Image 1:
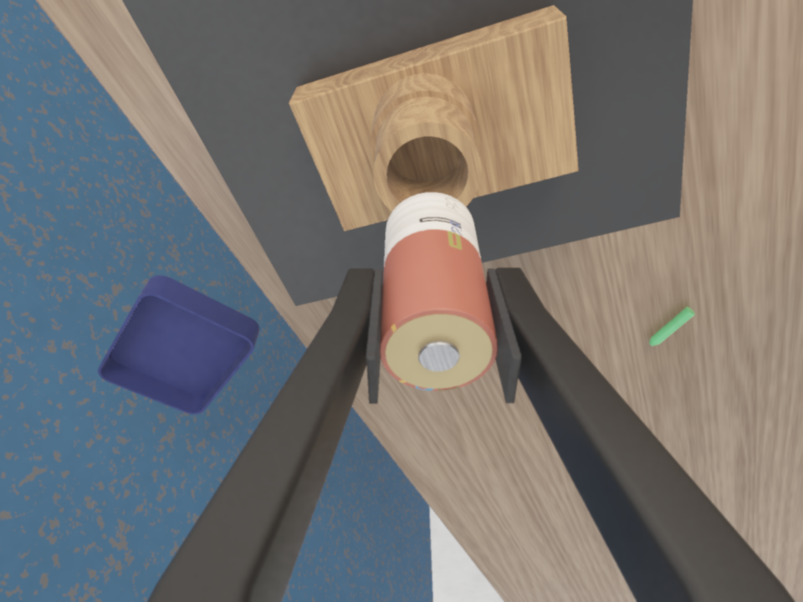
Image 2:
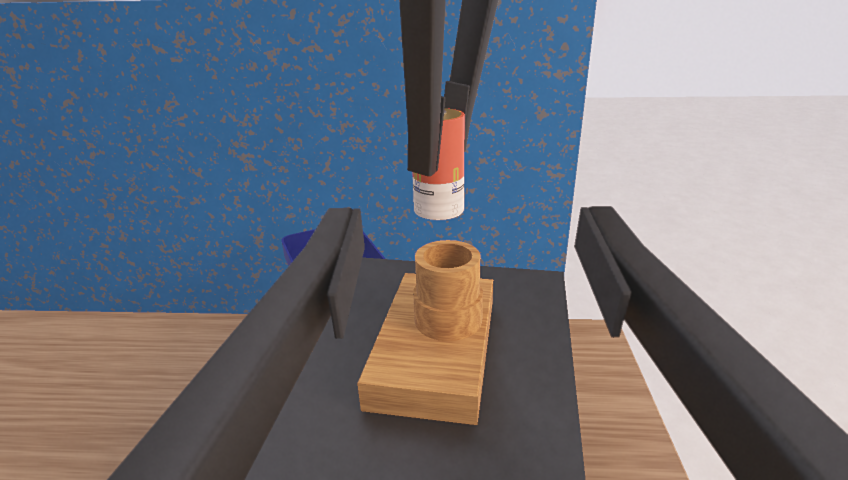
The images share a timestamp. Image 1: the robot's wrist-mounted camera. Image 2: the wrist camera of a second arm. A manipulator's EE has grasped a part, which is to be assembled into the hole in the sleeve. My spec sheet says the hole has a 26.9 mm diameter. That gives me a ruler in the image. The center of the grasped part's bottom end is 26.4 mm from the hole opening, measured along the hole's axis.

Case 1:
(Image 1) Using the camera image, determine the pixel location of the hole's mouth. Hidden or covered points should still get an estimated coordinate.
[427, 175]
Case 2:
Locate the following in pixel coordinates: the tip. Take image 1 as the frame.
[429, 231]
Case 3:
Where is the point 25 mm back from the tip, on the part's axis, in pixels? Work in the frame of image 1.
[433, 283]
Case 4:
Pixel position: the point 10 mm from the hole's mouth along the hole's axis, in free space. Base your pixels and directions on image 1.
[428, 190]
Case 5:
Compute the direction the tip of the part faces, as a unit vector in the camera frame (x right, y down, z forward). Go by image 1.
[0.00, -0.64, 0.77]
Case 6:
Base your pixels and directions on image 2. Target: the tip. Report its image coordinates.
[438, 209]
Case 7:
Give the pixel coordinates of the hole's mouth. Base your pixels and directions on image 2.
[447, 255]
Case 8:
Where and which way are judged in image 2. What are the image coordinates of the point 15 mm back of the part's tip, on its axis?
[438, 182]
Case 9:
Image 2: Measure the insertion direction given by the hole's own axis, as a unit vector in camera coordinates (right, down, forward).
[0.02, 0.88, 0.47]
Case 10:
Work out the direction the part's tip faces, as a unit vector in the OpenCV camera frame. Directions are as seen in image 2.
[0.02, 0.88, 0.47]
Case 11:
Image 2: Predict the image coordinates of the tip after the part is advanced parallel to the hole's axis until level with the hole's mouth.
[439, 253]
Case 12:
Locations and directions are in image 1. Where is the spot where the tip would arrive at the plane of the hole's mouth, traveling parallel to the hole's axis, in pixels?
[426, 188]
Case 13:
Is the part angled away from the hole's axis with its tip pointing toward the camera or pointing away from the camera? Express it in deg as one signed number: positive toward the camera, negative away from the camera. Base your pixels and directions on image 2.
0.0
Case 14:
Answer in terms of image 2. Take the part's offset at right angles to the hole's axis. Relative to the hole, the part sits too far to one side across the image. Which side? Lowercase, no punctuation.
left
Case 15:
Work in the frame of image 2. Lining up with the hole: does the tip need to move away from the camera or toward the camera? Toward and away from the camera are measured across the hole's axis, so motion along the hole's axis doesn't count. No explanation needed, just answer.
toward
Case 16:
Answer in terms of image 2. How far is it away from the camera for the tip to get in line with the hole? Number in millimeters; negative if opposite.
-2.1
